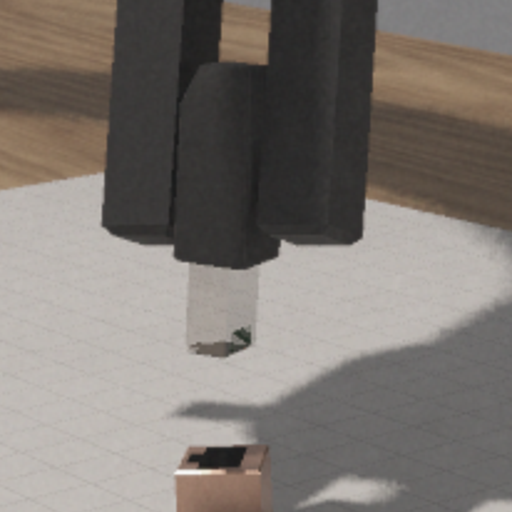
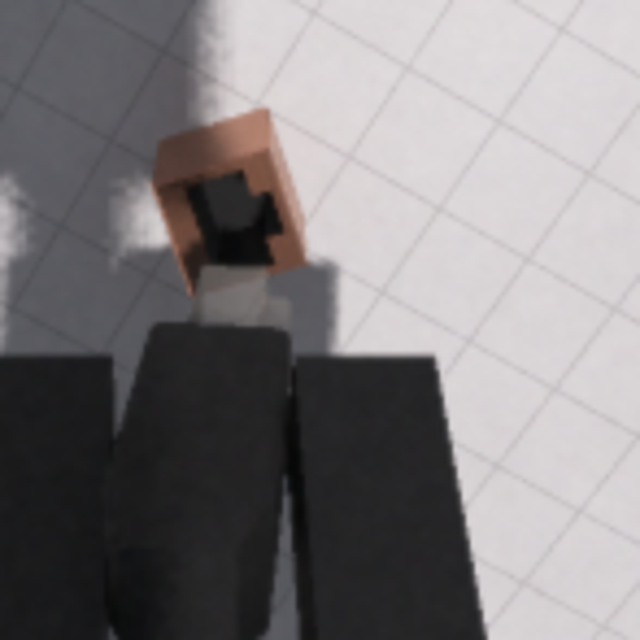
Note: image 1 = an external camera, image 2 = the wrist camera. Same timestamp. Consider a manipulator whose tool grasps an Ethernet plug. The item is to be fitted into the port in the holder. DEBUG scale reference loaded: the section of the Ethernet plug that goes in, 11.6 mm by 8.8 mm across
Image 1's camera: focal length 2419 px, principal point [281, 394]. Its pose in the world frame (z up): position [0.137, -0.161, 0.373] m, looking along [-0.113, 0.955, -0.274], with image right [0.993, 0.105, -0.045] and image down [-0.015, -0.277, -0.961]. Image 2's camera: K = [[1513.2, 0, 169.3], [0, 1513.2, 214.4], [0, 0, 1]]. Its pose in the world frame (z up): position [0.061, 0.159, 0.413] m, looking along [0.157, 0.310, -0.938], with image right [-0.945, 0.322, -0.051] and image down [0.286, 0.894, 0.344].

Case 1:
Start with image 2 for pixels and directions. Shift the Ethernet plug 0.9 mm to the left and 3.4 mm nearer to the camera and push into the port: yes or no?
No. Tilt the Ethernet plug's rear end 5° to the right and 4° nearer to the camera, pivoting on its leading end. Twist it 19° anticlockwise, as seen from its rear end. Then make that move, and push it straight in.
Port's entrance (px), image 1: [222, 457]
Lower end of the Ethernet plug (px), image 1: [221, 349]
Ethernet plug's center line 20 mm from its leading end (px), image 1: [228, 228]
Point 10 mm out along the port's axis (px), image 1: [219, 399]
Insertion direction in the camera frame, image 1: [0.05, 0.96, 0.27]
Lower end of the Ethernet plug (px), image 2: [234, 317]
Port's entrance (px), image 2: [229, 226]
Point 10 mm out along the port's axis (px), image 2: [228, 259]
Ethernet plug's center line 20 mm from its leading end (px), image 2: [214, 420]
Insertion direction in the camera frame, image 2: [0.05, -0.34, 0.94]
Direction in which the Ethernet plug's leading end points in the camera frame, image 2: [0.13, -0.41, 0.90]
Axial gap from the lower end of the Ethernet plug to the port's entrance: 17.4 mm
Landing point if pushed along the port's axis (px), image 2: [236, 254]
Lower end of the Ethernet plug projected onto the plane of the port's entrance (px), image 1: [227, 451]
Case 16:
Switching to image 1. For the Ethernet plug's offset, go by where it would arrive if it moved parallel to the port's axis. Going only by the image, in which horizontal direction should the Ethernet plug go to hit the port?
Leftward
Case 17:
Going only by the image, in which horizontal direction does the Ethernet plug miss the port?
Rightward
